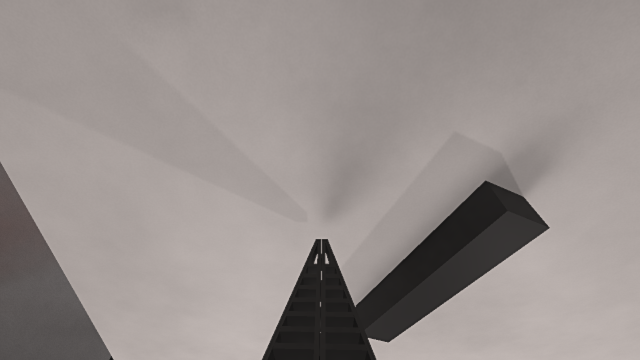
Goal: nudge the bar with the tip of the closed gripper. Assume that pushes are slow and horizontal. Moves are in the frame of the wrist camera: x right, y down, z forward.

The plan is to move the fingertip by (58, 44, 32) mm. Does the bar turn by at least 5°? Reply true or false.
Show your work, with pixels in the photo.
The push goes from (321, 243) to (410, 298).
In the photo, it goes mostly right.
The center of mass is at (427, 276).
The push's line passes below the center of mass.
Pushing right, below the center of mass, turns it counterclockwise.
Answer: true
